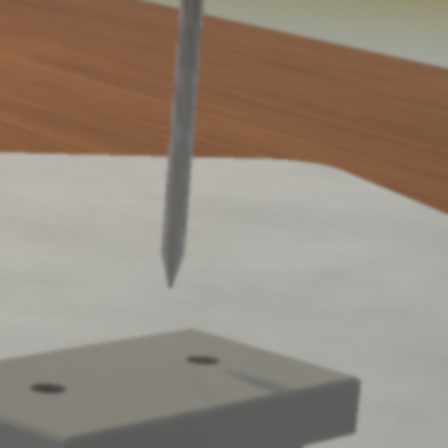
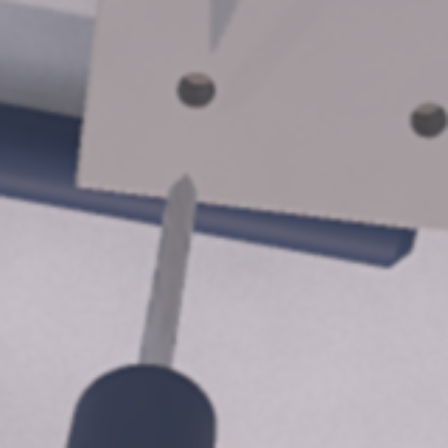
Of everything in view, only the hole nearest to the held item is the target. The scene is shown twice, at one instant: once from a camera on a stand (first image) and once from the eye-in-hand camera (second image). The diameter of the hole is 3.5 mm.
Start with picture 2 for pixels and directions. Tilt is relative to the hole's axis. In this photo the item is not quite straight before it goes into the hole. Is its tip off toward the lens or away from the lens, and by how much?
Toward the lens, 2°

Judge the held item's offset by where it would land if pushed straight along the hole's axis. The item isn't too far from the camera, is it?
Yes, it is.

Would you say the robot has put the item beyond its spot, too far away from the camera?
Yes
